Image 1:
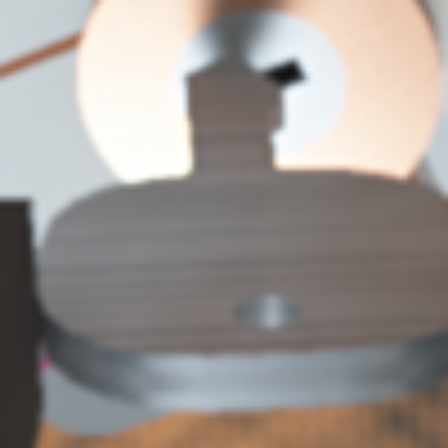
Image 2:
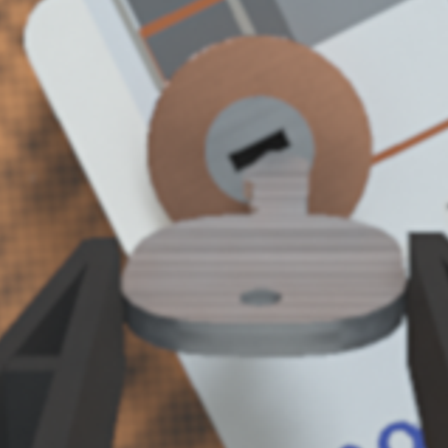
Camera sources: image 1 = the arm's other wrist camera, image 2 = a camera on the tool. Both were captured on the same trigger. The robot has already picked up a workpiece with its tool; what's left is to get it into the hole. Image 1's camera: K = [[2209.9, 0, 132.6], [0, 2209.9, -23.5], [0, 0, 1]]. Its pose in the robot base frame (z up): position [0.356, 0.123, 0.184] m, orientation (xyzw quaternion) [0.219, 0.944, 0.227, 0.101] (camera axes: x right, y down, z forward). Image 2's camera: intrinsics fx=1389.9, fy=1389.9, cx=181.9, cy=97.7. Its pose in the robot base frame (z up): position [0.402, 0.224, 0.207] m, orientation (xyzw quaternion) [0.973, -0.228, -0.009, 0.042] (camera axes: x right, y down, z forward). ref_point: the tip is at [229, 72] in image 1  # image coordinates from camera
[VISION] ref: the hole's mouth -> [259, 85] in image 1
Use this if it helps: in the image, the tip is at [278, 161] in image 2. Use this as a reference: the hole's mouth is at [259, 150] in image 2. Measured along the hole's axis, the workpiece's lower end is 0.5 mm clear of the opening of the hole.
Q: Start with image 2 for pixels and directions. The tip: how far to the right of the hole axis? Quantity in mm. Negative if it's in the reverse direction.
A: +2.3

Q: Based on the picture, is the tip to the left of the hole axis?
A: no

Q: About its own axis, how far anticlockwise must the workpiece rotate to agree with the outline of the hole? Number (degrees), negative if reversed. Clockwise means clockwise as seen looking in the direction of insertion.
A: +24

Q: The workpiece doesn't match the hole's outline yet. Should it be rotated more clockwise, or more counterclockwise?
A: It should be rotated more counterclockwise.

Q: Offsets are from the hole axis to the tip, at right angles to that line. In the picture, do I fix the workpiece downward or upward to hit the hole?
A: Fix it upward in the picture.

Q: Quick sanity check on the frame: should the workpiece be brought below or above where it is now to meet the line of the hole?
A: Above

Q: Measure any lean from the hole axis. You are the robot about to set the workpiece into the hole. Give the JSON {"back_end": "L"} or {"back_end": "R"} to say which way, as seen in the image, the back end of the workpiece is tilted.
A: {"back_end": "L"}

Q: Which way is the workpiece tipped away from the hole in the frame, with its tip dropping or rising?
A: rising

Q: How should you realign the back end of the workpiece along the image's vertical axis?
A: Tilt it up
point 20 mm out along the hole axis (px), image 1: [247, 231]
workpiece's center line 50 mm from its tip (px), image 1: [274, 374]
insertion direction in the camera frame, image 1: [0.09, -0.47, 0.88]
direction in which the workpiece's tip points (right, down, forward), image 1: [-0.01, -0.30, 0.95]
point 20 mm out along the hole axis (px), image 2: [269, 172]
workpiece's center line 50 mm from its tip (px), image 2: [258, 335]
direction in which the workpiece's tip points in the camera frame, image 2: [0.10, -0.27, 0.96]
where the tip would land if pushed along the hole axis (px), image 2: [277, 161]
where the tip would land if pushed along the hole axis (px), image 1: [230, 69]
